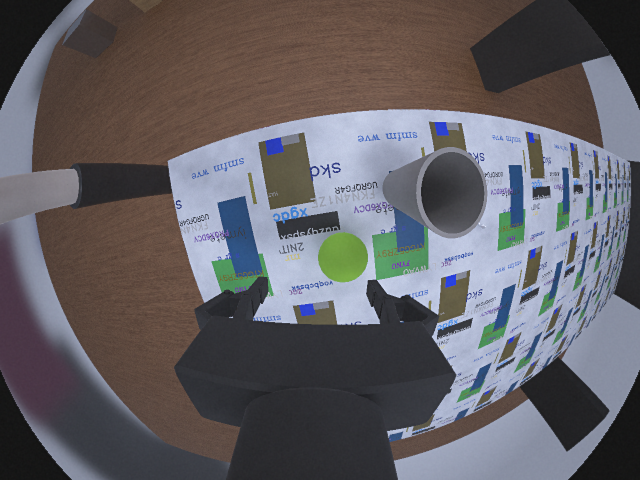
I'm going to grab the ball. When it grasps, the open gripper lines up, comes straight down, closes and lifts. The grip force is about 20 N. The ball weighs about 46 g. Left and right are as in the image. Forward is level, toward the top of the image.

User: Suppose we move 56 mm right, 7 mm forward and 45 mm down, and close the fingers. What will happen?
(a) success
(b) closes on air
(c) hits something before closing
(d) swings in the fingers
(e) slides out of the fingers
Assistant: c
